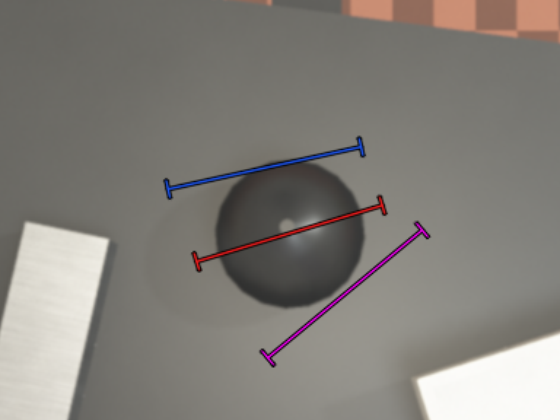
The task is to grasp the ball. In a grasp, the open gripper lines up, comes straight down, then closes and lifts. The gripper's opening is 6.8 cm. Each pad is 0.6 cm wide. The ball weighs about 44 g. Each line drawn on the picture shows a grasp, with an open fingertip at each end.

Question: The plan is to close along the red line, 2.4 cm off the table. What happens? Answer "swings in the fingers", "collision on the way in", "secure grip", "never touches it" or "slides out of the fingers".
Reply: secure grip
